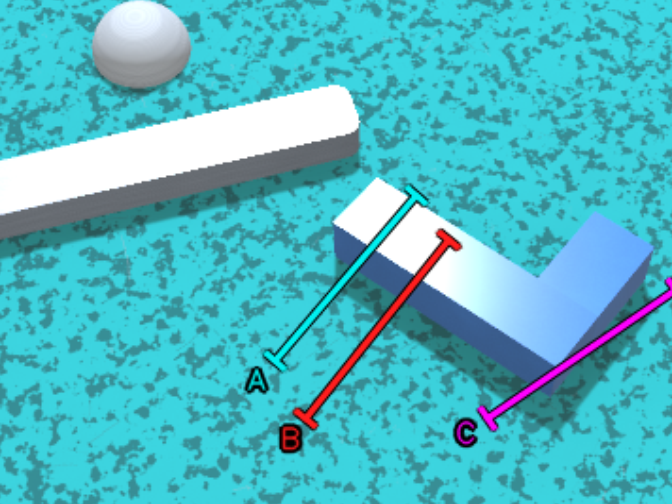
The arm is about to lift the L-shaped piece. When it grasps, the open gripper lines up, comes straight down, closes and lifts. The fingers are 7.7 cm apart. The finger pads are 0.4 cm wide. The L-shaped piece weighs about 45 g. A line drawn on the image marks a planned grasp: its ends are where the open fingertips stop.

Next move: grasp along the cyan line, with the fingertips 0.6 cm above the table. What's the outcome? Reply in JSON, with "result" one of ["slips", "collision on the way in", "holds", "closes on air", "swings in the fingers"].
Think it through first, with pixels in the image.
Open fingertips: (275, 360) and (416, 195)
Way in: clear.
The fingers overlap it by 1.3 cm from their tips.
Width at the pads: 2.3 cm
Once gripped, the pads press on it about 10° from head-on.
Weight: about 45 g
Center of mass: (498, 283), 4.2 cm horizontally from the middle of where it's gripped
The pads can hold that.
Answer: {"result": "holds"}
